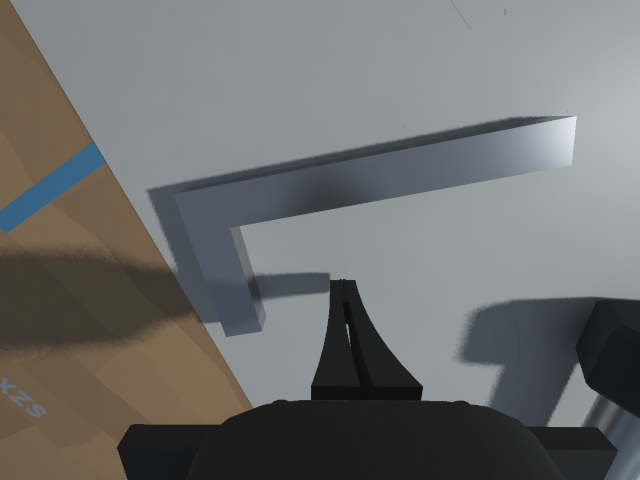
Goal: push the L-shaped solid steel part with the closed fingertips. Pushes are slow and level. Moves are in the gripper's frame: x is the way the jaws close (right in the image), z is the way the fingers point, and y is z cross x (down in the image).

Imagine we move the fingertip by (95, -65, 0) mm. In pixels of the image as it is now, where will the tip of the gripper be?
(609, 134)

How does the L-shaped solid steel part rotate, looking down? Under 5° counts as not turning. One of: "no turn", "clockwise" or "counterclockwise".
no turn

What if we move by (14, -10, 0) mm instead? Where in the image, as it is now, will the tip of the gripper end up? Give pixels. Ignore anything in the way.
(376, 268)

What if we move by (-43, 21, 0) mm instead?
(247, 328)

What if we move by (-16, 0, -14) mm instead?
(304, 308)

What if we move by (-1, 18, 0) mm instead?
(337, 322)
